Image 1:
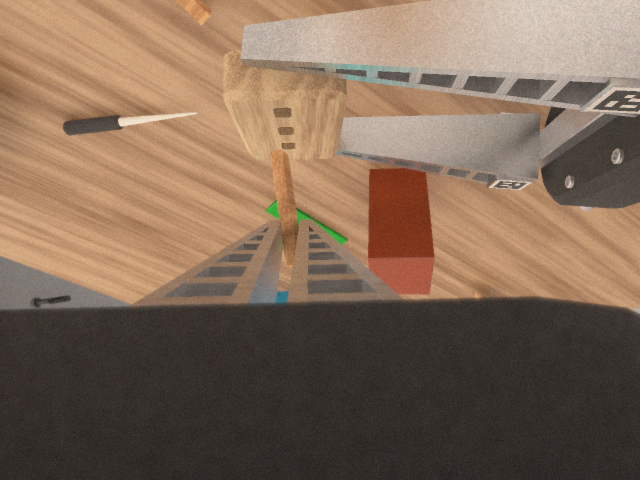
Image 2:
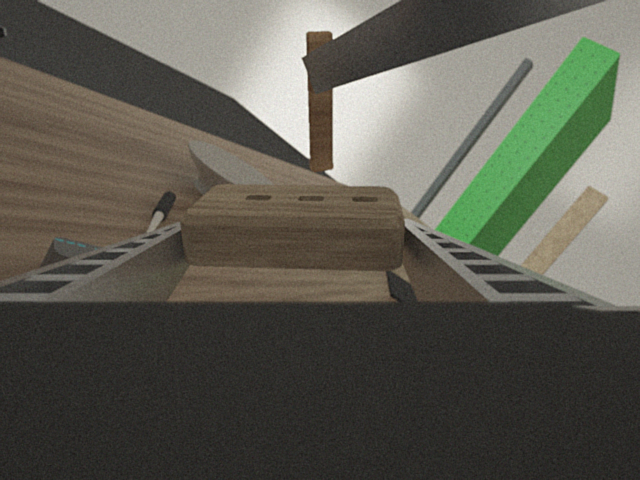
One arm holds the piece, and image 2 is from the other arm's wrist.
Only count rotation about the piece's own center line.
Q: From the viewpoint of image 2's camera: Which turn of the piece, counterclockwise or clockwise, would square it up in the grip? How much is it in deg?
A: clockwise, 16°

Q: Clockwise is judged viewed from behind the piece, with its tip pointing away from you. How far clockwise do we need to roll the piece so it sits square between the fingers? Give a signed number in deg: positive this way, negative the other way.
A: 16

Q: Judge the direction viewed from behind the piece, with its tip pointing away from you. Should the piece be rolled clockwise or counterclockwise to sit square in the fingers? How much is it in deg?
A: clockwise, 16°

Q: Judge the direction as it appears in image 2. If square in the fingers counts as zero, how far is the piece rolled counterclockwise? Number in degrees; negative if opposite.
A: 16
